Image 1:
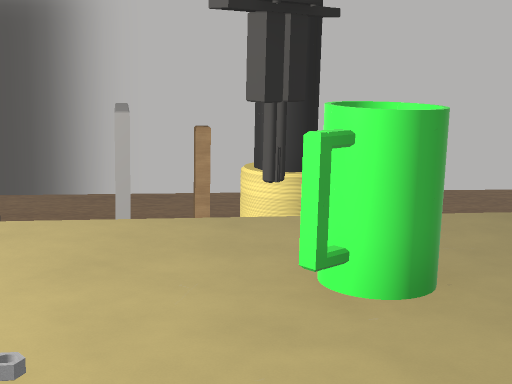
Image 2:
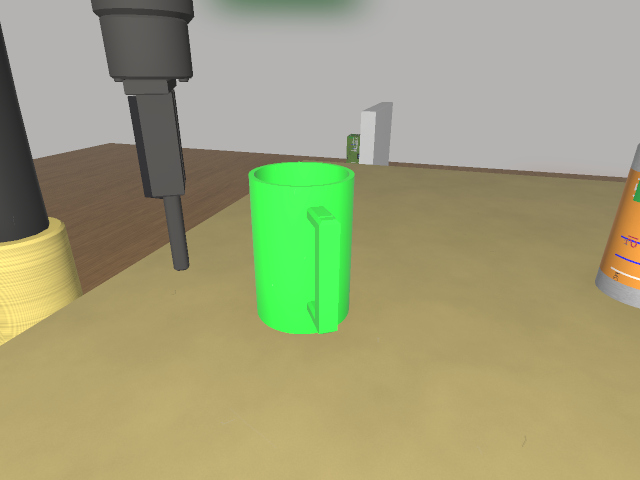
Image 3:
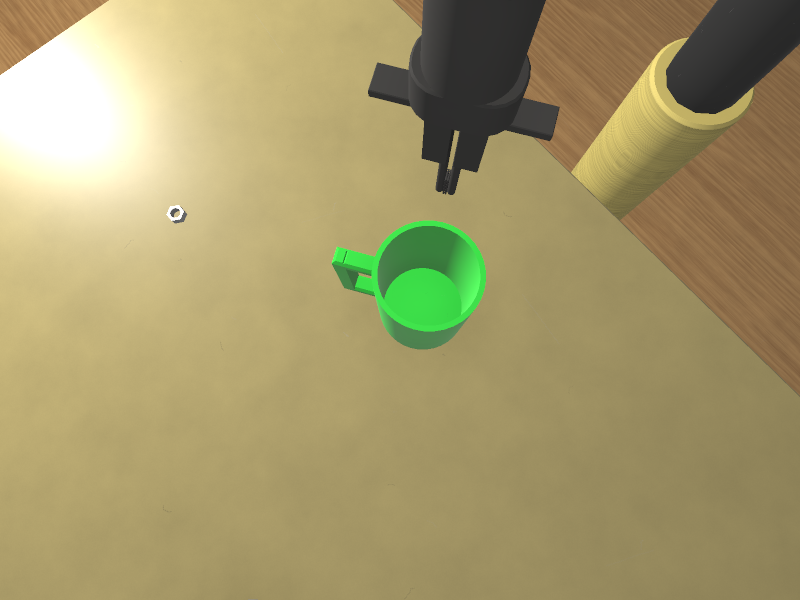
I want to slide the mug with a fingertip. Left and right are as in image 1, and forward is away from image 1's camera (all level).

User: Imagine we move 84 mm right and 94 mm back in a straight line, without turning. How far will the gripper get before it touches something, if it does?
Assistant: About 40 mm
